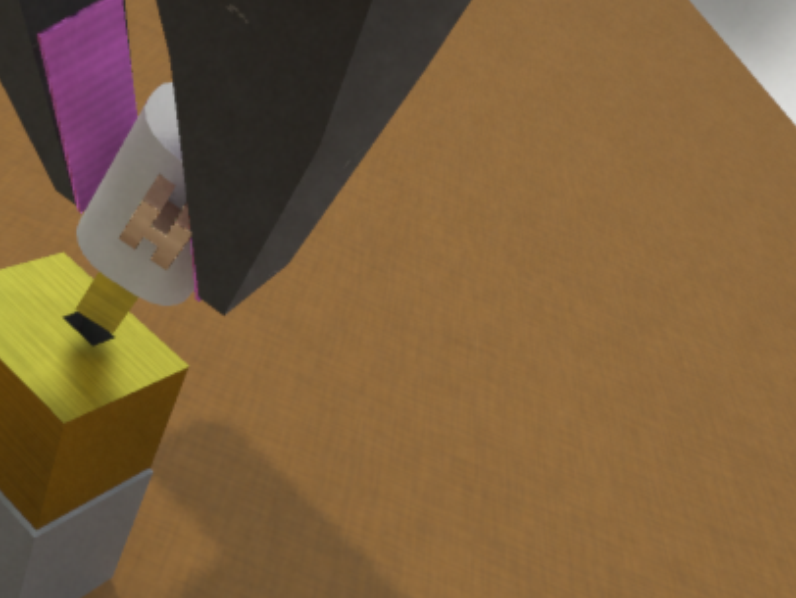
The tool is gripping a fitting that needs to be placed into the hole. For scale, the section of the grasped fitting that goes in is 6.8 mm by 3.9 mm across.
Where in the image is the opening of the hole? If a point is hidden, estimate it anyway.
(88, 327)

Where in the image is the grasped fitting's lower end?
(98, 314)

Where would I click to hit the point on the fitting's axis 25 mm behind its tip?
(171, 204)

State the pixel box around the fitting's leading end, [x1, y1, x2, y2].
[74, 294, 121, 334]

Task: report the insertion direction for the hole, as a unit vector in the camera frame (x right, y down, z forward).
[-0.32, 0.69, 0.64]

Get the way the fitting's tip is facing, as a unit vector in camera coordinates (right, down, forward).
[-0.52, 0.51, 0.69]

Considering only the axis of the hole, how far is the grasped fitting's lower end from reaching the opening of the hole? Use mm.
3.6 mm

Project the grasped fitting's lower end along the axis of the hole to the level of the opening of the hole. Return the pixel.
(93, 332)

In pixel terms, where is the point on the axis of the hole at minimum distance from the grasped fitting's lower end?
(93, 309)

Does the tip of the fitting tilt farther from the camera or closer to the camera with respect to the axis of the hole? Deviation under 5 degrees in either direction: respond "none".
Farther

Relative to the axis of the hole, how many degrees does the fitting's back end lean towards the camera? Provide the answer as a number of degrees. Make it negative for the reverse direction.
9

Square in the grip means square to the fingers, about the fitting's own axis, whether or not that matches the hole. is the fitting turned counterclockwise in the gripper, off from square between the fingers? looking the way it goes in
yes

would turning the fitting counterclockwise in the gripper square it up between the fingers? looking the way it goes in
no

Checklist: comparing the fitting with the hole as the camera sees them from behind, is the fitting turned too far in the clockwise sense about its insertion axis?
No

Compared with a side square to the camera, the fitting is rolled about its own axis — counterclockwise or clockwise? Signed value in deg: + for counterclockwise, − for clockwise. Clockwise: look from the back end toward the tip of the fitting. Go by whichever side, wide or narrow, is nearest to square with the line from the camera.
2

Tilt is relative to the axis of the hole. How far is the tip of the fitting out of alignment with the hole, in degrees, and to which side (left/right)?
13 degrees, left

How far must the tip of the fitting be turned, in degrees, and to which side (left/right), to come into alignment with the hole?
13 degrees, right
